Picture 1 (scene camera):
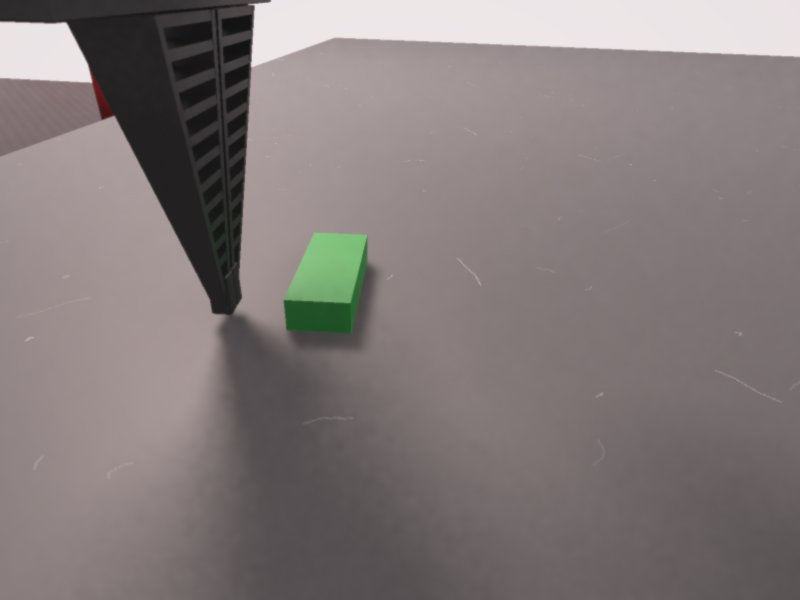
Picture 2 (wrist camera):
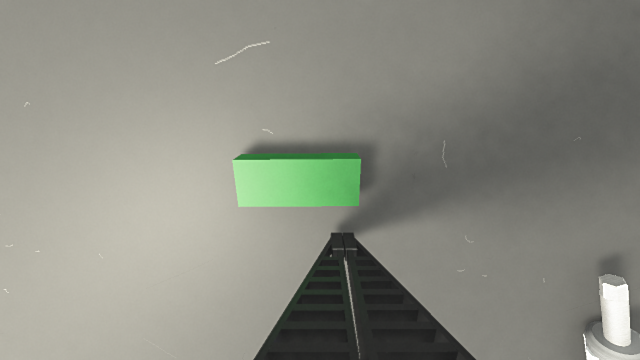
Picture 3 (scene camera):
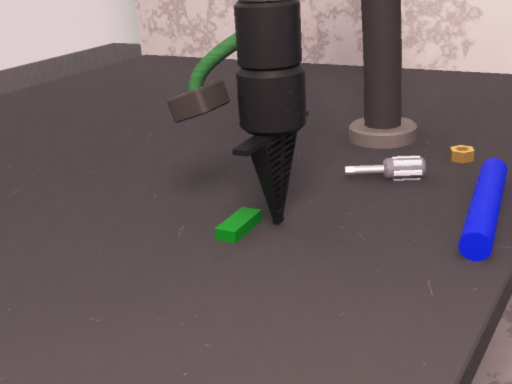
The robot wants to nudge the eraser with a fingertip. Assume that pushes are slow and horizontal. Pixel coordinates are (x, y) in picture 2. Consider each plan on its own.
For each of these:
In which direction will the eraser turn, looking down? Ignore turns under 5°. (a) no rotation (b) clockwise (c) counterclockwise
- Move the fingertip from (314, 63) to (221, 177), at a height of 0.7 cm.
c
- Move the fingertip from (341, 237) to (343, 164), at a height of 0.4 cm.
c
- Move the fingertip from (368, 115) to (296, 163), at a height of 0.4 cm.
a
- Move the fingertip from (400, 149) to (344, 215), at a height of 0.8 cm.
b
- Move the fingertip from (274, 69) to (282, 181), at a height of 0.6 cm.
c
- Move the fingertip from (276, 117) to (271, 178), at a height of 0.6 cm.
c
